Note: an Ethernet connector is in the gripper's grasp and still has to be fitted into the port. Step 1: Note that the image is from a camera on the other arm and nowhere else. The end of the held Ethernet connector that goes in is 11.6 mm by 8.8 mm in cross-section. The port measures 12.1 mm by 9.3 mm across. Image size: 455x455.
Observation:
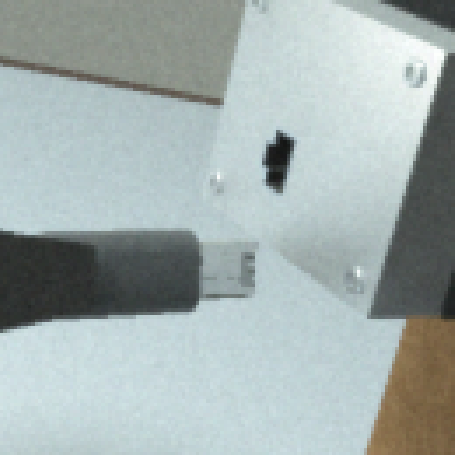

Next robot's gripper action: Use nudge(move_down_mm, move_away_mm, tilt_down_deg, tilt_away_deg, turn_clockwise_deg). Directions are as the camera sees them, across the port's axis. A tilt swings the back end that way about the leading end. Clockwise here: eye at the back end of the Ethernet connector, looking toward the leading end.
nudge(-22.2, -9.9, -2, -2, 19)
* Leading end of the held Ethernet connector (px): [248, 267]
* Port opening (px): [279, 162]
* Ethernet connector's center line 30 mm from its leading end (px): [123, 273]
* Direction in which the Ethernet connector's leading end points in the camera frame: [0.86, -0.05, 0.51]
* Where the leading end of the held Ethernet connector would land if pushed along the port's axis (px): [249, 267]
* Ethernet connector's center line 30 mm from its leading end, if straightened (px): [125, 268]
